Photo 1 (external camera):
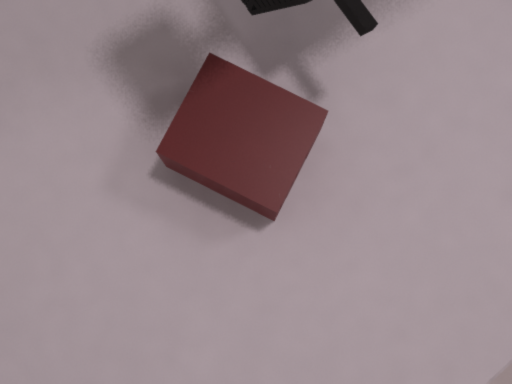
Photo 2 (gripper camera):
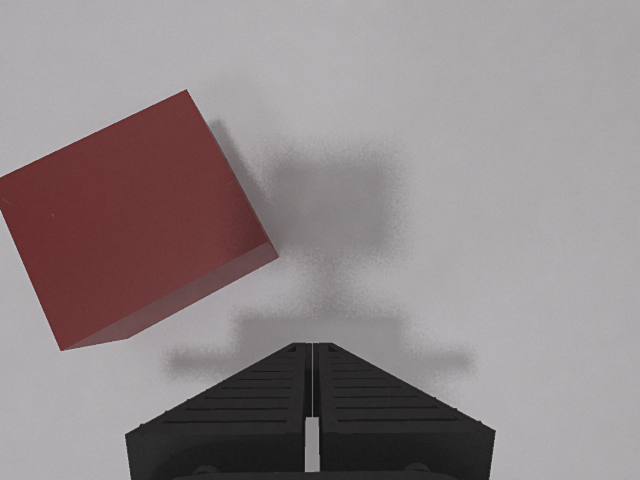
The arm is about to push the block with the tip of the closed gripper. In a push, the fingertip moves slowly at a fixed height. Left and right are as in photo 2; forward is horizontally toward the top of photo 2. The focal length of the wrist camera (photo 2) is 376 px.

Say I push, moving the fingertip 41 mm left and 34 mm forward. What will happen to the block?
It slides along with almost no turn.

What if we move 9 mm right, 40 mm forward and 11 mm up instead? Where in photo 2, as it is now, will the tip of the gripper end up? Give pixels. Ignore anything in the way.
[341, 233]

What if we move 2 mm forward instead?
[312, 359]
